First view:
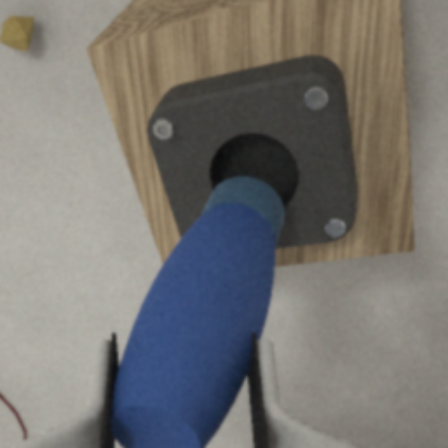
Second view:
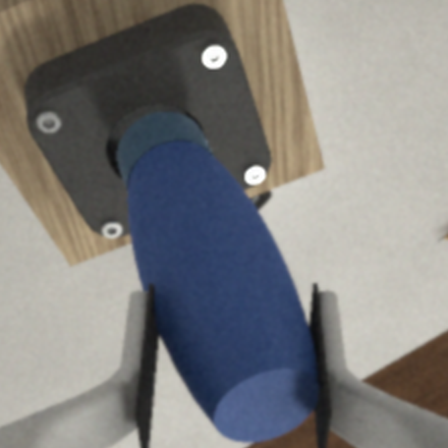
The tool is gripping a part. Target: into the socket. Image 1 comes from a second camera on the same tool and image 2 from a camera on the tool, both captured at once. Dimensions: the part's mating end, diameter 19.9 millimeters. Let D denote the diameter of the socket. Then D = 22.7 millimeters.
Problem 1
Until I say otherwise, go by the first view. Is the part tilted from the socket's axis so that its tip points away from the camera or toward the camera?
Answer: toward
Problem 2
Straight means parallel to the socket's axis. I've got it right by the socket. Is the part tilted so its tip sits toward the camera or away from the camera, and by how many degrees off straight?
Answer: Tip toward the camera, 4°
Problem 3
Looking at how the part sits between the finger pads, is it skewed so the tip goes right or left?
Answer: right
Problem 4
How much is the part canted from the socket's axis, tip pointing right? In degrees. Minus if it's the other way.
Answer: 3
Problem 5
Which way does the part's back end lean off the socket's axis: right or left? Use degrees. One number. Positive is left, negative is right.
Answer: 3
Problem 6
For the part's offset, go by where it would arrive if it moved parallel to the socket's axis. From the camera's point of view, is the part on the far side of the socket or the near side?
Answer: The far side
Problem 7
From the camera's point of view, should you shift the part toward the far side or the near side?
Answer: The near side
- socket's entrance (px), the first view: (253, 177)
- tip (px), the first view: (246, 210)
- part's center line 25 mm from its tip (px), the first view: (222, 270)
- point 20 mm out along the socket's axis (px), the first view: (240, 217)
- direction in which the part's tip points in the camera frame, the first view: [0.28, -0.71, 0.64]
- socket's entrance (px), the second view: (156, 148)
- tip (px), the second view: (161, 150)
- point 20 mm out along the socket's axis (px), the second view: (171, 203)
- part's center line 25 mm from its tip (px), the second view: (189, 217)
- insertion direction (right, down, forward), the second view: [-0.22, -0.75, 0.63]
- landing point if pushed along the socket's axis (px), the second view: (155, 129)
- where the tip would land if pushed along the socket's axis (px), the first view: (251, 194)
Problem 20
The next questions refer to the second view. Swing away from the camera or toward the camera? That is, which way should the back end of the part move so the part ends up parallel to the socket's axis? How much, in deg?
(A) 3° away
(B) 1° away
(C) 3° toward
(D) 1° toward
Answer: A
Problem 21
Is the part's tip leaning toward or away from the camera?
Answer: It's leaning away from the camera.
